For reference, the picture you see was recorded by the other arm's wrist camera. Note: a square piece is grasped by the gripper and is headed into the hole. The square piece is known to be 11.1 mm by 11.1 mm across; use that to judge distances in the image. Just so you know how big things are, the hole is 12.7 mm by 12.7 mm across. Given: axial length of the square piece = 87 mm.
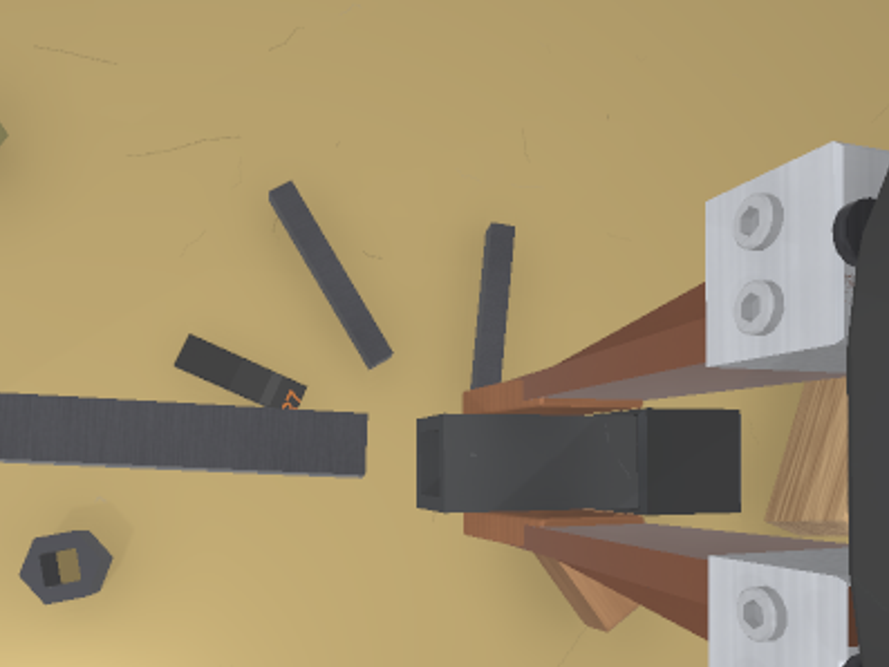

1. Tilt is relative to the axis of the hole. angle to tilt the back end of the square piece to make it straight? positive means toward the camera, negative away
+8.3°

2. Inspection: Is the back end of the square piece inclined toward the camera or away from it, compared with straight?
The back end is inclined 8.3° away from the camera.

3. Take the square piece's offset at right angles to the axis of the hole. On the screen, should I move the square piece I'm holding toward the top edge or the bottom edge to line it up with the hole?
bottom

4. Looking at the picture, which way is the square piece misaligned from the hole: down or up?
Up

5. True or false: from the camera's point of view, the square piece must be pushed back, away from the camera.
True

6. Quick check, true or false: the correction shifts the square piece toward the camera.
False

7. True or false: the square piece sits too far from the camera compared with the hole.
False

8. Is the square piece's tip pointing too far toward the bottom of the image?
Yes

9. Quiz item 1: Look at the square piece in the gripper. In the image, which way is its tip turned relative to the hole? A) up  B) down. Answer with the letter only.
B
